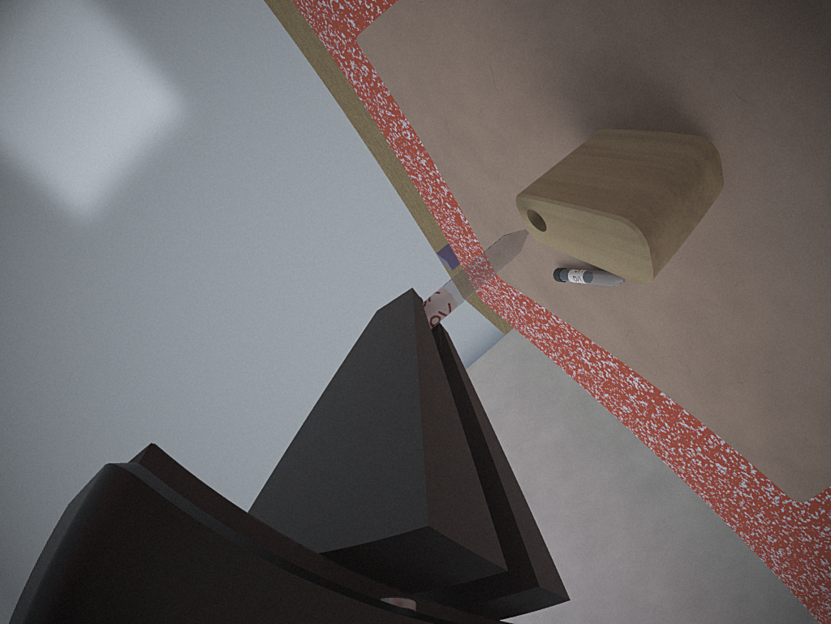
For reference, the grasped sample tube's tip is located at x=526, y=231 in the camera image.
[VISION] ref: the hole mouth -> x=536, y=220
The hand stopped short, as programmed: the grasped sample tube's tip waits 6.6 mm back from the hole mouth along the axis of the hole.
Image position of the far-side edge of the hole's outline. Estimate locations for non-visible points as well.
x=532, y=224
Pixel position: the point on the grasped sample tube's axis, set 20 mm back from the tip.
x=489, y=263
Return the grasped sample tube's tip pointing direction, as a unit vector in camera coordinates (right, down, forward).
[0.77, -0.64, 0.03]
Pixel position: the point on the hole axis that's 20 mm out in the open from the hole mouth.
x=500, y=251
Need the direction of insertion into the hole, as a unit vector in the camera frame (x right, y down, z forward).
[0.77, -0.64, 0.03]
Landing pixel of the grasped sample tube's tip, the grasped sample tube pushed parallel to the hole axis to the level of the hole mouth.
x=537, y=222
